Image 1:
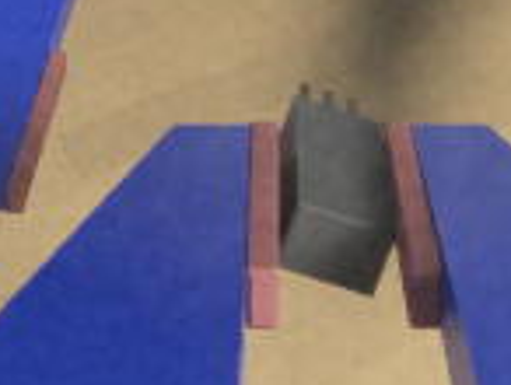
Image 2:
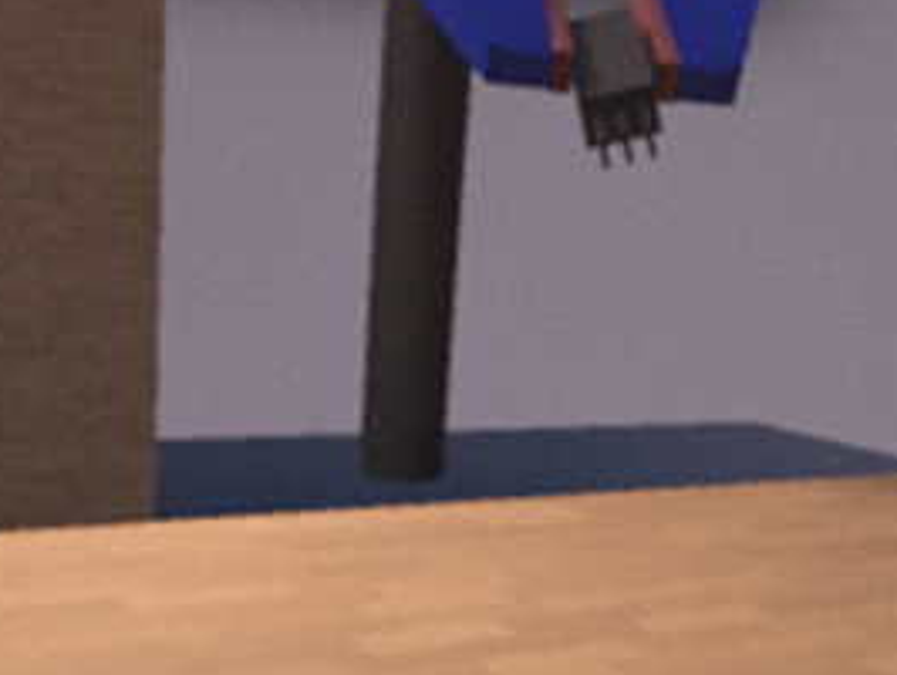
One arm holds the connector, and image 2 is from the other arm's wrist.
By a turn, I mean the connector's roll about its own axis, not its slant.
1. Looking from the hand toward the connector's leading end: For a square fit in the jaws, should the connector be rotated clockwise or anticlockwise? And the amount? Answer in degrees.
19° anticlockwise
